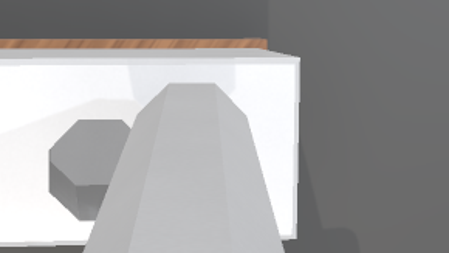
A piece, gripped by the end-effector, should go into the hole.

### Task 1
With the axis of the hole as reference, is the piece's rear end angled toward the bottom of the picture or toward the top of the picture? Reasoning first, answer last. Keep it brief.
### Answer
Tip at [191, 137]
50 mm back along its center line: [188, 197]
If it were straight, that would be at [235, 180]
The difference has a component of 16.6 px toward the bottom of the picture
At about 6.47 px/mm, that's 16.6 / 6.47 = 2.6 mm
Its rear end leans asin(2.6 / 50) = 3° that way, so its tip points toward the top of the picture
Answer: Down
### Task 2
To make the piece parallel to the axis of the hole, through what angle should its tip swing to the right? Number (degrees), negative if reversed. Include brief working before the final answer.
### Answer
Tip at [191, 137]
50 mm back along its center line: [188, 197]
If it were straight, that would be at [235, 180]
The difference has a component of 46.2 px to the left
At about 6.49 px/mm, that's 46.2 / 6.49 = 7.1 mm
Its rear end leans asin(7.1 / 50) = 8° that way, so its tip points to the right
Answer: -8
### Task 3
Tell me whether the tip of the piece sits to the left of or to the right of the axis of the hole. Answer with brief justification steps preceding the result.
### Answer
Tip at [191, 137], hole at [100, 170]
Gap along the axis ≈ 19.2 mm
Pushed straight in, it lands at [179, 126]
Its miss has a component of 79.7 px to the right
Scale that way ≈ 4.54 px/mm
Offset = 79.7 / 4.54 = 17.6 mm
Answer: Right
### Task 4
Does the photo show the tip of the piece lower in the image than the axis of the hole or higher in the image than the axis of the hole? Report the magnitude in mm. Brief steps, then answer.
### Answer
Tip at [191, 137], hole at [100, 170]
Gap along the axis ≈ 19.2 mm
Pushed straight in, it lands at [179, 126]
Its miss has a component of 42.9 px toward the top of the picture
Scale that way ≈ 4.51 px/mm
Offset = 42.9 / 4.51 = 9.5 mm
Answer: 9.5 mm higher
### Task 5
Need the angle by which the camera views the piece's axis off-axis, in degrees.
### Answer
11
